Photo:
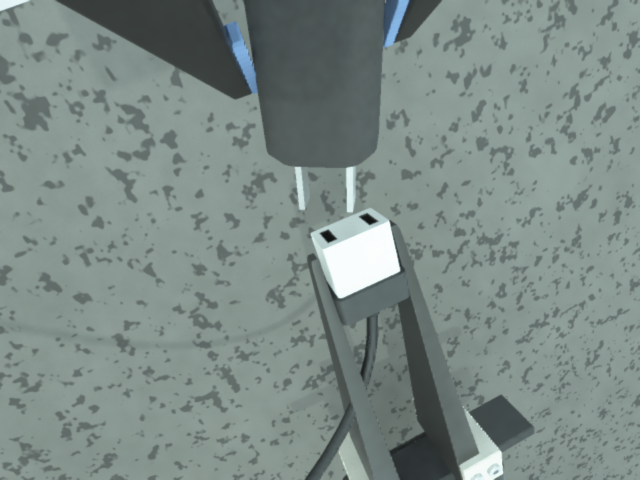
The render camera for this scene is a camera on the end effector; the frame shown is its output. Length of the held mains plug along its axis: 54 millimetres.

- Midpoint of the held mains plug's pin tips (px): (327, 205)
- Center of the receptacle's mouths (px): (348, 227)
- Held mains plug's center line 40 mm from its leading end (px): (319, 36)
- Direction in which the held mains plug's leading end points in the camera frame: [0.05, 0.80, 0.60]
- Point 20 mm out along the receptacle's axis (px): (329, 160)
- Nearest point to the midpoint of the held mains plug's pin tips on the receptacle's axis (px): (340, 200)
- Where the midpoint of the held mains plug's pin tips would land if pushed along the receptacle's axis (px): (336, 232)
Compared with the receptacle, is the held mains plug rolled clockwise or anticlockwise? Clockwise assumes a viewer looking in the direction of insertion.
Clockwise
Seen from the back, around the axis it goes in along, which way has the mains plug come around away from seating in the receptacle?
Clockwise
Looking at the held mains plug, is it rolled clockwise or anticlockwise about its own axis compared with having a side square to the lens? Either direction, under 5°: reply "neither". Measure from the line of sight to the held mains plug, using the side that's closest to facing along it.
Clockwise
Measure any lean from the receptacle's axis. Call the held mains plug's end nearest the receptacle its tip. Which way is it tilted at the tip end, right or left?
left
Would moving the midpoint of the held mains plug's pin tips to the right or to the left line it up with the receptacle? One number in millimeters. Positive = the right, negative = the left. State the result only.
4
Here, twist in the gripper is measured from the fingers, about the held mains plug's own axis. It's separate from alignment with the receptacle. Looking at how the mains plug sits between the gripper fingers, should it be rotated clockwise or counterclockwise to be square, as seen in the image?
Counterclockwise
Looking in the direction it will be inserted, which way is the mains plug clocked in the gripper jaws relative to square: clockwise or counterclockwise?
Clockwise
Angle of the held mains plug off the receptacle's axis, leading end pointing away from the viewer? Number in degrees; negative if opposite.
9.3
